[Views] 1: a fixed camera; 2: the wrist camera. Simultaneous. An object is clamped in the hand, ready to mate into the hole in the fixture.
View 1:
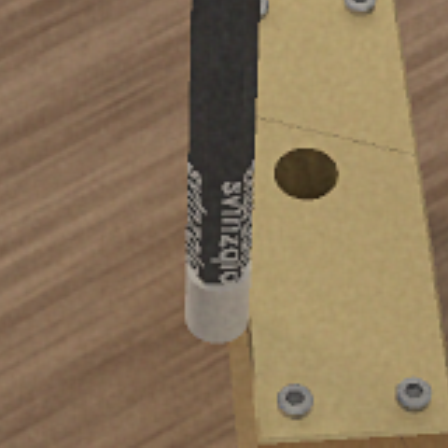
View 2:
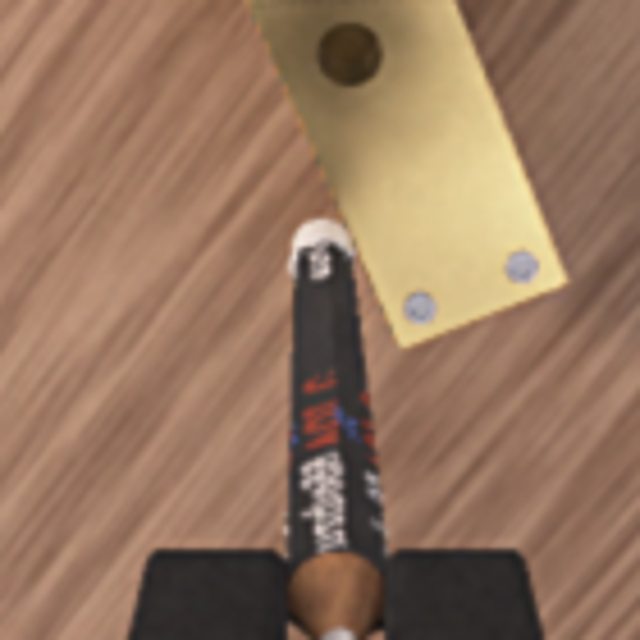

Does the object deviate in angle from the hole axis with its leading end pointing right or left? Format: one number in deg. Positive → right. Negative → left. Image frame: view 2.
-1
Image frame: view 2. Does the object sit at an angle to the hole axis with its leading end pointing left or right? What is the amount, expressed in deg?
Left, 1°
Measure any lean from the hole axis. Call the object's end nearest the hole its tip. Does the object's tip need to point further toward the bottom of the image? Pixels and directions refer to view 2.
No
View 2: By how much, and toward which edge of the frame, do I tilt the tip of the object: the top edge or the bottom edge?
2° toward the top edge
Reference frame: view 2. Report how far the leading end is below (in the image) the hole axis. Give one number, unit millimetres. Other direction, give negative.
28
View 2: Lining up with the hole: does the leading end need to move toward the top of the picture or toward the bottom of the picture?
Up
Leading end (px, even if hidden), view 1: (216, 321)
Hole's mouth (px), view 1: (306, 173)
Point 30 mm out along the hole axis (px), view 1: (308, 37)
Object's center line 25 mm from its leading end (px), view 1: (220, 205)
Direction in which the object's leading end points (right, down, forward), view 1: [0.00, 0.78, 0.62]
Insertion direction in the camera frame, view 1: [0.02, 0.77, 0.64]
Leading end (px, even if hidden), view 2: (322, 247)
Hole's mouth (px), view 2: (350, 54)
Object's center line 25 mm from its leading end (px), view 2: (323, 289)
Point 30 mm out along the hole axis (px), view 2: (352, 86)
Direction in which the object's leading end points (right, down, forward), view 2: [-0.02, -0.36, 0.93]
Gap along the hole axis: 0 mm
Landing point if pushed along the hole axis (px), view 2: (322, 247)
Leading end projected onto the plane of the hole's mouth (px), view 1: (216, 322)
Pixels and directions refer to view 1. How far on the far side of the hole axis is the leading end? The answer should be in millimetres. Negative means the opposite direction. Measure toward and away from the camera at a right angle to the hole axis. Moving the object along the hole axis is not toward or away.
-26
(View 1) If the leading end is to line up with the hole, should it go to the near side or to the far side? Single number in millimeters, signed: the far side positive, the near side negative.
26
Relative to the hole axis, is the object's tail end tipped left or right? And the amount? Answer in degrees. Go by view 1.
Right, 1°
